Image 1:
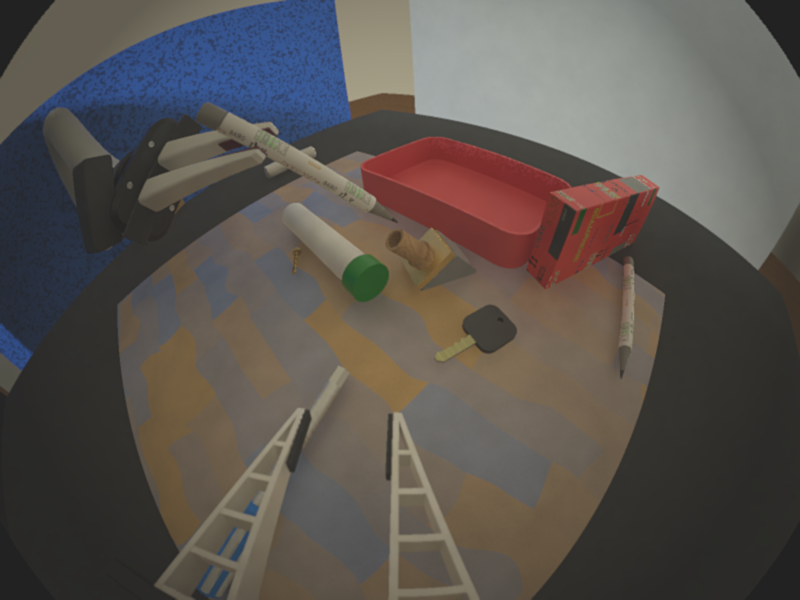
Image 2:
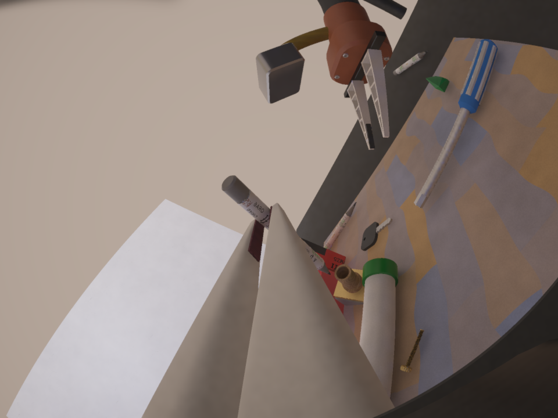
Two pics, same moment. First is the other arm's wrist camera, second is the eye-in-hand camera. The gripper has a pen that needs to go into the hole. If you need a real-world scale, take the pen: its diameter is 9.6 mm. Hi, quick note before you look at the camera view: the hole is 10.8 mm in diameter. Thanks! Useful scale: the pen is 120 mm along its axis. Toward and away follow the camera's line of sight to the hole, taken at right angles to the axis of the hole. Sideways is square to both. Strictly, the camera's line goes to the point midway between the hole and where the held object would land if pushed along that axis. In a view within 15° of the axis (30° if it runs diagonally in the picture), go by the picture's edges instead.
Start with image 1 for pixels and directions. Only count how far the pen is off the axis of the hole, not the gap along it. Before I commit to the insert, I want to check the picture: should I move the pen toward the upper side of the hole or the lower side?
Move it toward the lower side in the picture.

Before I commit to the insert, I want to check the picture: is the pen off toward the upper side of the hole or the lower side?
It's off toward the upper side in the picture.
